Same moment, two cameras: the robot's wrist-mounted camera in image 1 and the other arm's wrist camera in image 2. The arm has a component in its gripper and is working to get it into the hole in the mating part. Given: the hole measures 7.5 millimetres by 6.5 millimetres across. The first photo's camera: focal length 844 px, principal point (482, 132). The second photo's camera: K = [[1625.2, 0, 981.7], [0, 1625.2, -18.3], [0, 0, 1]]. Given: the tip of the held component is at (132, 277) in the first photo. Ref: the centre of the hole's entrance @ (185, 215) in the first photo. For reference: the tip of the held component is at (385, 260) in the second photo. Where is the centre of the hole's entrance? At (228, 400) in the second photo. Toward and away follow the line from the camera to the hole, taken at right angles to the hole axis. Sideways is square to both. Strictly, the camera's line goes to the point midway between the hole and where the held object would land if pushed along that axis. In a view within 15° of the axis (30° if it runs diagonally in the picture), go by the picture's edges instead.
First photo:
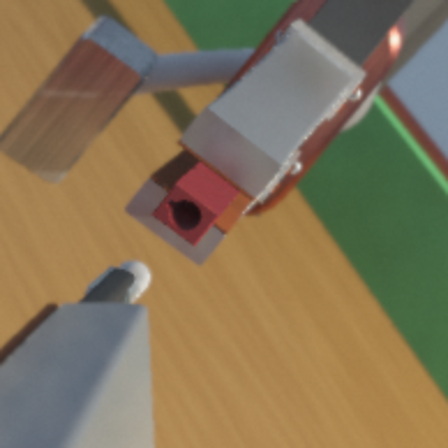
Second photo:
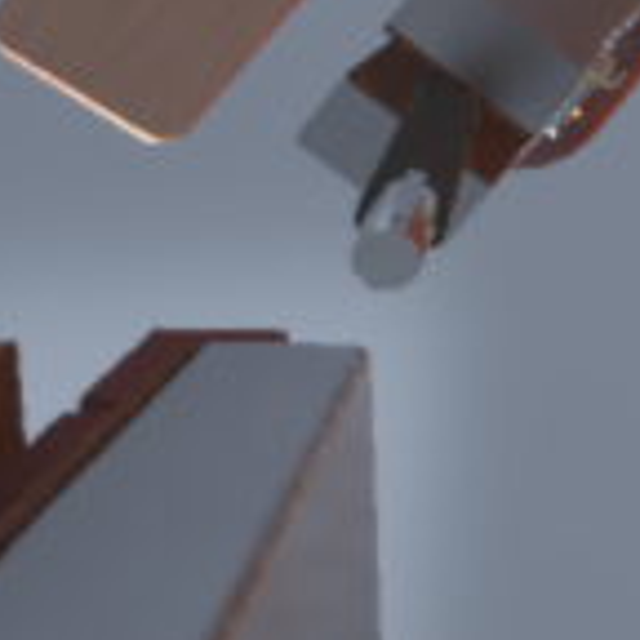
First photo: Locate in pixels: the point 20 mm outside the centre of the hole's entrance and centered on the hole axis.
(152, 249)
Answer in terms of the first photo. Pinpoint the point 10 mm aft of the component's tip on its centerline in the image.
(116, 293)
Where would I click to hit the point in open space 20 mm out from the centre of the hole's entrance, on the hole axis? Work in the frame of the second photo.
(327, 288)
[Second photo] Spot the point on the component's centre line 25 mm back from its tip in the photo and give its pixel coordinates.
(421, 170)
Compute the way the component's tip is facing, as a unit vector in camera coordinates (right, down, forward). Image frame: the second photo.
[0.21, 0.20, -0.96]
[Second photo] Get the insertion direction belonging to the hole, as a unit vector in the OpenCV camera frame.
[0.05, 0.20, -0.98]
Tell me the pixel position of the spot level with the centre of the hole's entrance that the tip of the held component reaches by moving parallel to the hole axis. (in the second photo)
(261, 409)
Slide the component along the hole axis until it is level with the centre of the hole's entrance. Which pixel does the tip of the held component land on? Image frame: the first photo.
(181, 225)
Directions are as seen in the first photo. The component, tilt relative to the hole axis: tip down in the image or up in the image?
down
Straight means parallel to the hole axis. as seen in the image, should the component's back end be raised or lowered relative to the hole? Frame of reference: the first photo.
it should be lowered.
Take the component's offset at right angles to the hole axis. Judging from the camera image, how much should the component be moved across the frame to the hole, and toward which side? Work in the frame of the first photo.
1.0 mm toward the right
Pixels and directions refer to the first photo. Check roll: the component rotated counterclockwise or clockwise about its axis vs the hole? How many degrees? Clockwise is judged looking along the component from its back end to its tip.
17.9° counterclockwise
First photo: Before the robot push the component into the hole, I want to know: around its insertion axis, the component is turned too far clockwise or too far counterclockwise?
Too far counterclockwise
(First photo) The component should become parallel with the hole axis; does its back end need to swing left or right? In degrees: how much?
6.1° left
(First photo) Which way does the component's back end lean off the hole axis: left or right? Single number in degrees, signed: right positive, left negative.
+6.1
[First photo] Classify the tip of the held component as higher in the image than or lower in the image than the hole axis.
lower
